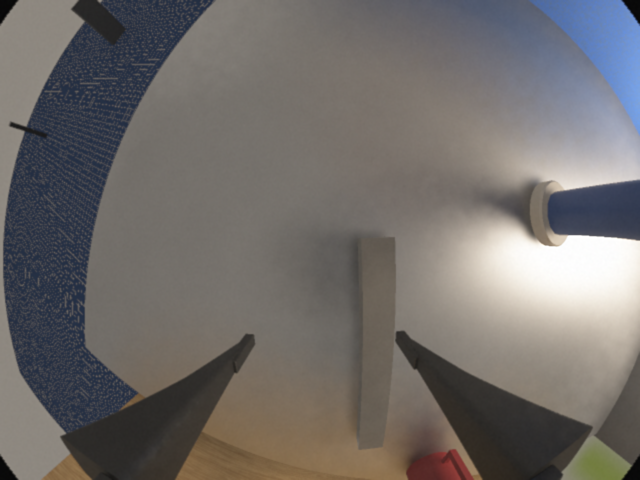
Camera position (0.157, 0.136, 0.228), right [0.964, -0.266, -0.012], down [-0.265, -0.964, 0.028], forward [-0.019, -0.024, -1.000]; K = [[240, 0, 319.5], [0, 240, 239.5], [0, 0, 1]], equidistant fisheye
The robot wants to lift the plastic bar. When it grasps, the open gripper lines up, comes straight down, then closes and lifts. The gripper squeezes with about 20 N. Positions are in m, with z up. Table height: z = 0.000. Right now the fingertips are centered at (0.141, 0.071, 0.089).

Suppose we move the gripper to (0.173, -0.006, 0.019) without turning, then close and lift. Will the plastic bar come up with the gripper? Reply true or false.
true

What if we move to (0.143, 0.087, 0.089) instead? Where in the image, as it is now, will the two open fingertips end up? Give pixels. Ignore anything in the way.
(250, 317) and (394, 314)

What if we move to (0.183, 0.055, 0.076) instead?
(324, 339) and (445, 329)
